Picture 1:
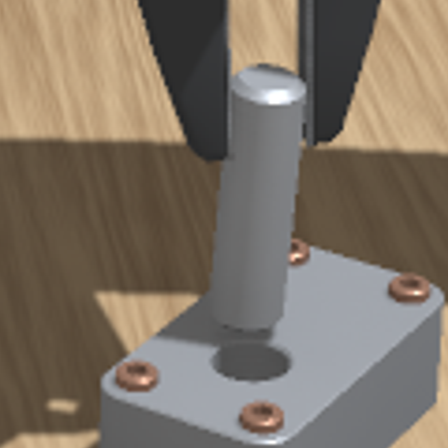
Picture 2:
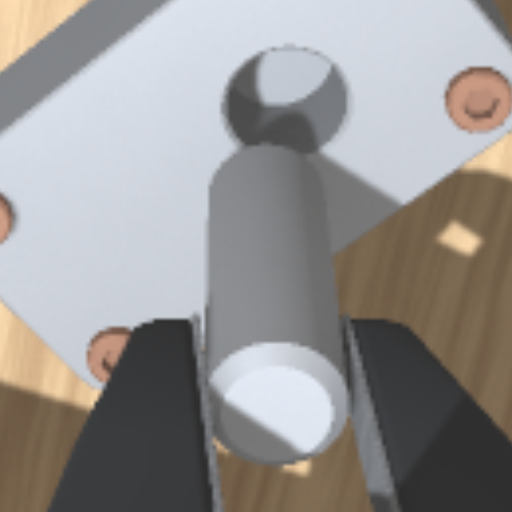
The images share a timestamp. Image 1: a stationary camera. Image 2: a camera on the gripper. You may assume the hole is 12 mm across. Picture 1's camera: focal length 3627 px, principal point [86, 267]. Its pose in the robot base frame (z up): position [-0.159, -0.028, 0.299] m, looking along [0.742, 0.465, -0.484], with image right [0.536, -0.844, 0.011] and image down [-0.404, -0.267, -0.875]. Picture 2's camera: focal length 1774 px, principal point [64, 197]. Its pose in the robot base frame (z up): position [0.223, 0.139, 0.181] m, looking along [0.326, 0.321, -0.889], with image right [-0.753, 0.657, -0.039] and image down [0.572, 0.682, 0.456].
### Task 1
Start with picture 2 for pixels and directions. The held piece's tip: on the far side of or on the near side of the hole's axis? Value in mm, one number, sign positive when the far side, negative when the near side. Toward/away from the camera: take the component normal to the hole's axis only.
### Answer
8

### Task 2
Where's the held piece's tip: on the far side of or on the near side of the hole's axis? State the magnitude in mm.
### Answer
far side, 8 mm

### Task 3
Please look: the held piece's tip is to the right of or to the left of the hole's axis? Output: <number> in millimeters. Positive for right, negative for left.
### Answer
-3

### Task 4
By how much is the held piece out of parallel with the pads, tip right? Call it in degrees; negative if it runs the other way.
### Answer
5

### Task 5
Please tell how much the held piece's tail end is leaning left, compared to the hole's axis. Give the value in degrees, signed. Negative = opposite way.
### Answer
2

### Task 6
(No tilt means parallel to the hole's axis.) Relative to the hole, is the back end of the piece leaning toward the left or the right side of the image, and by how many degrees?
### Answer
Toward the left side, 2 degrees

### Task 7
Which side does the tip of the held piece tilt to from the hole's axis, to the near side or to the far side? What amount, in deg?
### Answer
far side, 2 deg
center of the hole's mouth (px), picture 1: [250, 360]
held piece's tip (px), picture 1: [245, 318]
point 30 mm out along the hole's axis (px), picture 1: [257, 185]
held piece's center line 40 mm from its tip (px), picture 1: [267, 87]
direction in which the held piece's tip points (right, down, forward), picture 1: [-0.06, 0.86, 0.50]
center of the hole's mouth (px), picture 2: [286, 106]
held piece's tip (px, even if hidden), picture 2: [266, 191]
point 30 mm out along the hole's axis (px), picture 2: [312, 252]
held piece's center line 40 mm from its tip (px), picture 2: [276, 402]
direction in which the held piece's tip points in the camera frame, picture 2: [0.08, -0.42, 0.90]
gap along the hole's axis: 3 mm
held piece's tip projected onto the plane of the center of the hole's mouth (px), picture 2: [264, 180]
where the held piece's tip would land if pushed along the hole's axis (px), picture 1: [244, 332]

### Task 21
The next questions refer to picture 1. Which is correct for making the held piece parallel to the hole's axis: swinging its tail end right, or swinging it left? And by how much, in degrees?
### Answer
left, 3 deg

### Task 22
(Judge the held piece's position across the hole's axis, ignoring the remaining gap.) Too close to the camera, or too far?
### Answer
Too far.

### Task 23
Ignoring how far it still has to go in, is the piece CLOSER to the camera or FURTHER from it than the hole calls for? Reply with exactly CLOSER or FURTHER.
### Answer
FURTHER

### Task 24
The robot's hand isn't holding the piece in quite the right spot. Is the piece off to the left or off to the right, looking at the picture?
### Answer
It's off to the left.

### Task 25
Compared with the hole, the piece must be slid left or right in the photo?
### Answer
Right
